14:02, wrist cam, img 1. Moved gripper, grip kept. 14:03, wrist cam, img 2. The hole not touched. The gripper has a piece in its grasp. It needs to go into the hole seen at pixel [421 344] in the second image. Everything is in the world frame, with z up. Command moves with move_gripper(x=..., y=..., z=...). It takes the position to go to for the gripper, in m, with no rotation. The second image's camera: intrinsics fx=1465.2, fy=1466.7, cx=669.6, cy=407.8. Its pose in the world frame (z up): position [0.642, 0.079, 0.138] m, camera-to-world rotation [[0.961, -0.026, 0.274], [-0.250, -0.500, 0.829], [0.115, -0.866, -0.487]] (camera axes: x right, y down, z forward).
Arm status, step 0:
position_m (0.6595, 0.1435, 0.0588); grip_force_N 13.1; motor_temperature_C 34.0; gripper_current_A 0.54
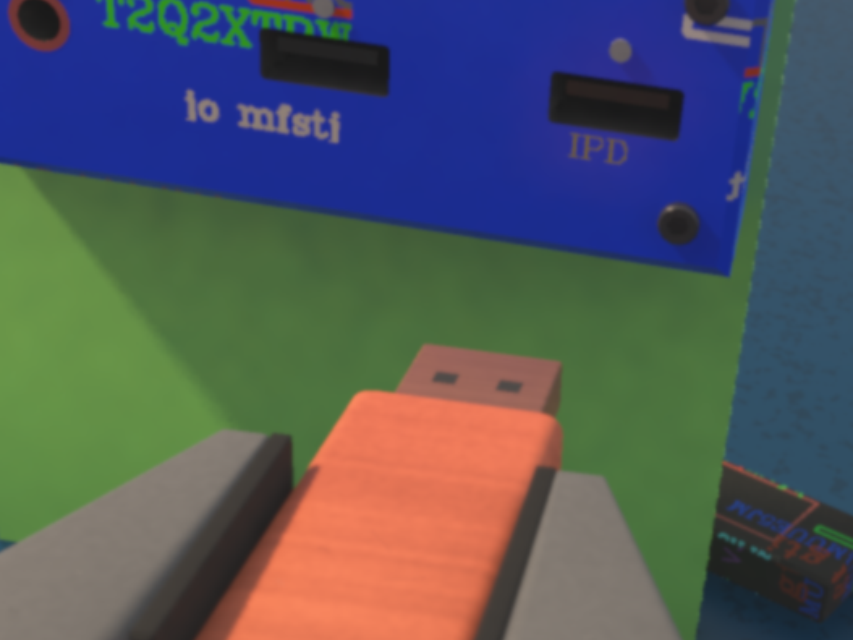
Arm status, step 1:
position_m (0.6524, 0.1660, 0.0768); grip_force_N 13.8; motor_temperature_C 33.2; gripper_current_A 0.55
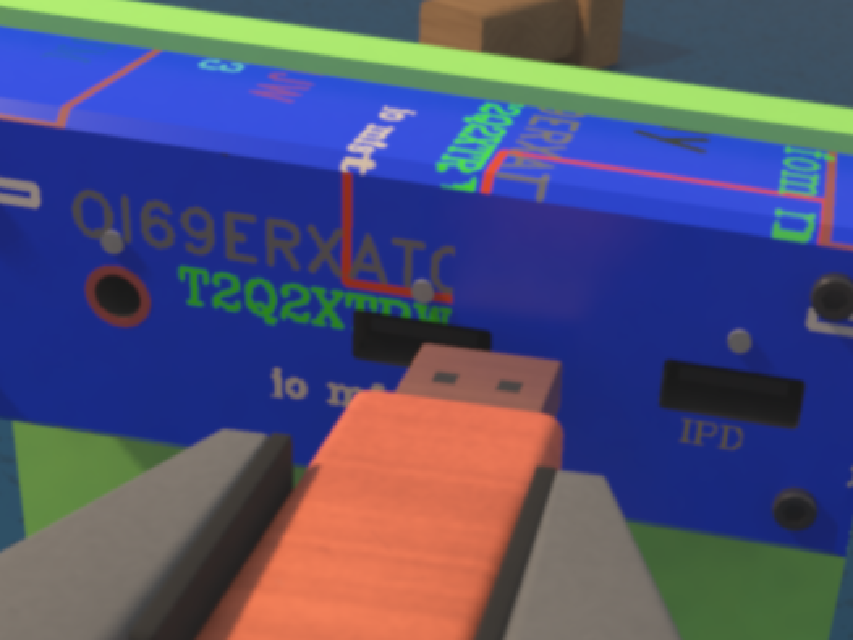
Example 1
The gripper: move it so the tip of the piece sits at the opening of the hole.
move_gripper(x=0.6471, y=0.1725, z=0.0764)

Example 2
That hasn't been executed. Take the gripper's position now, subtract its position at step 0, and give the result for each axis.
(-0.0071, 0.0225, 0.0180)
